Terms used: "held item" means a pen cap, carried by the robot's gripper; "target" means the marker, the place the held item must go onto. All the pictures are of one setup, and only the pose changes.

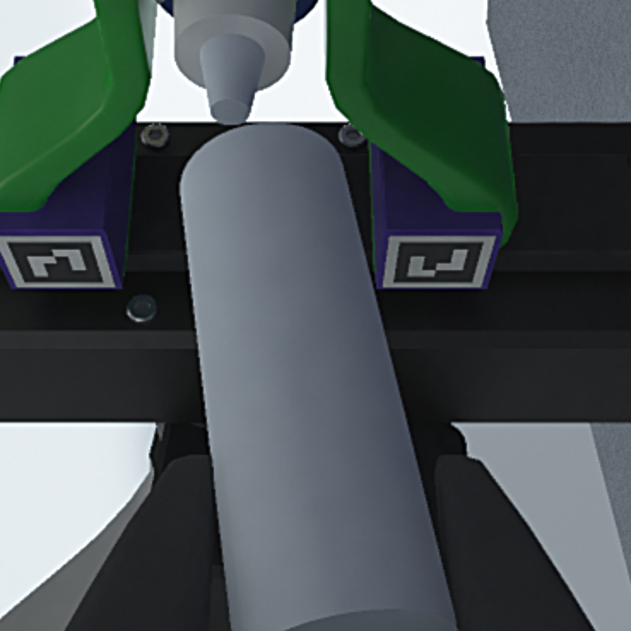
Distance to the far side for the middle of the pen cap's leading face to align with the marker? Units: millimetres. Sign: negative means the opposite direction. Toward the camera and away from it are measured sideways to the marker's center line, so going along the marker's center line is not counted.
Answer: -4.4

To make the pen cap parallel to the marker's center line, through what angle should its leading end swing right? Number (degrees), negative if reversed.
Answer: 8

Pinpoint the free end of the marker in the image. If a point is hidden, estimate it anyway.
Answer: [230, 112]

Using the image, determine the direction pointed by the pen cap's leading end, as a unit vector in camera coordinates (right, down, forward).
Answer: [-0.15, -0.77, 0.63]

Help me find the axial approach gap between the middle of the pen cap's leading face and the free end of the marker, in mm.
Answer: 6.3 mm

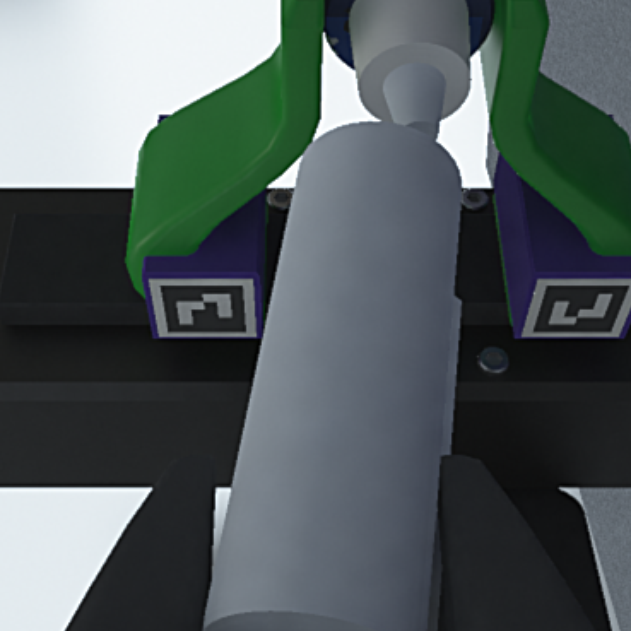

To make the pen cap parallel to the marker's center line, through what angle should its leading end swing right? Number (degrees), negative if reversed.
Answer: -8

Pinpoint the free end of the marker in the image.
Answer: [419, 135]

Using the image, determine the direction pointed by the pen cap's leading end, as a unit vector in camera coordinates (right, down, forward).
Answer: [0.15, -0.77, 0.62]

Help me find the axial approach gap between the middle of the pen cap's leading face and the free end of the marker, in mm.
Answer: 6.8 mm

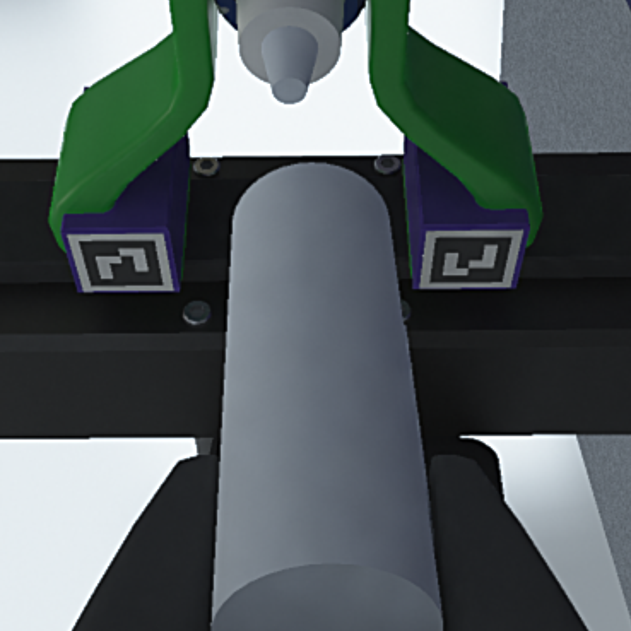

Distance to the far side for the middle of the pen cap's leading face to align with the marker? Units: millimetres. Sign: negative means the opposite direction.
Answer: -2.1

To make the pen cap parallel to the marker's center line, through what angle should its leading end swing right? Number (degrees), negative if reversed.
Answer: 1

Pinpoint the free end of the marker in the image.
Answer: [289, 91]

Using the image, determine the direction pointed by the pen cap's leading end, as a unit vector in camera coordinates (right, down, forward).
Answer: [-0.02, -0.63, 0.78]

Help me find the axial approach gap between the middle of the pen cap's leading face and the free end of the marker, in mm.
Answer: 21.1 mm

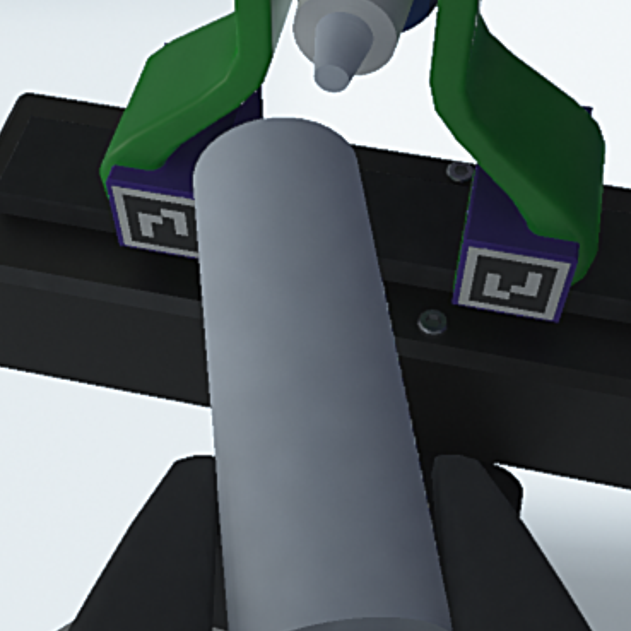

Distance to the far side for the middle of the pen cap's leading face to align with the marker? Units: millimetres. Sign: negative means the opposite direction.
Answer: 2.1

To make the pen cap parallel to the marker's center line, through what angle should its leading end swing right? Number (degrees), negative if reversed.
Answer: 19

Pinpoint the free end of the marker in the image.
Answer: [331, 79]

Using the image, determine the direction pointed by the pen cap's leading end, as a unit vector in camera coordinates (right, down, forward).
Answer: [-0.12, -0.79, 0.61]

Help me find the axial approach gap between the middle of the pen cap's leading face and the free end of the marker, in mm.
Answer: 19.5 mm

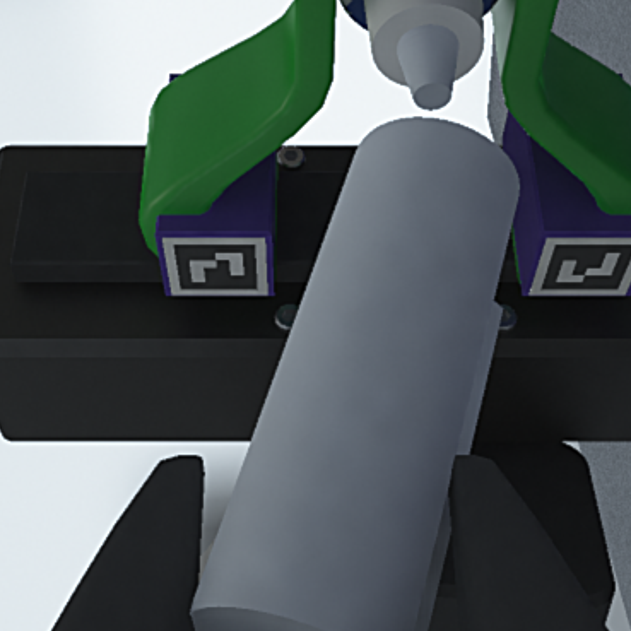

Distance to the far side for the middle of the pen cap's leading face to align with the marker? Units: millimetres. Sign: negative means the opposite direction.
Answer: 0.4

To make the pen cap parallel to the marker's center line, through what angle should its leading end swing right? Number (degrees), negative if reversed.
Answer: -16

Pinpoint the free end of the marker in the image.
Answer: [432, 97]

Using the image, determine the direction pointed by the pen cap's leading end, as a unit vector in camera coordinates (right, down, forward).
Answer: [0.29, -0.78, 0.56]

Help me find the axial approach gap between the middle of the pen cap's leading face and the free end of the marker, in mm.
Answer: 12.4 mm
